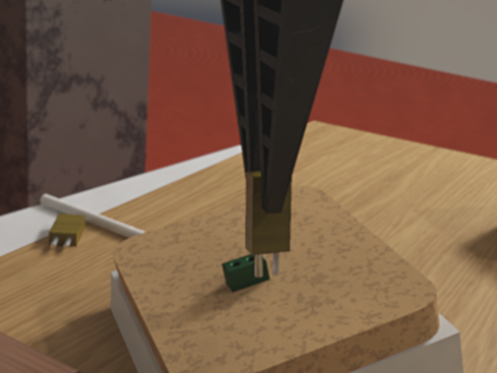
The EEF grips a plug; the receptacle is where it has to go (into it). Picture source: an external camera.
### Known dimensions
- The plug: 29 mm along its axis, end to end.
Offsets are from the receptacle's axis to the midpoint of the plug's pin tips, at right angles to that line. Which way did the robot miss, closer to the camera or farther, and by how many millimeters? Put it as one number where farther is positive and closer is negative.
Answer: -22.1 mm
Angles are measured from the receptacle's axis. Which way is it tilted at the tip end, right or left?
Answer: left
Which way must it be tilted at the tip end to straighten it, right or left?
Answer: right
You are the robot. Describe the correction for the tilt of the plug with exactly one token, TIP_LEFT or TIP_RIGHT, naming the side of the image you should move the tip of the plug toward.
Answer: TIP_RIGHT
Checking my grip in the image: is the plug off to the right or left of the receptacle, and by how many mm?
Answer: Right, 5.8 mm
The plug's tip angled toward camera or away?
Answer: toward
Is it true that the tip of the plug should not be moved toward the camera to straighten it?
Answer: Yes
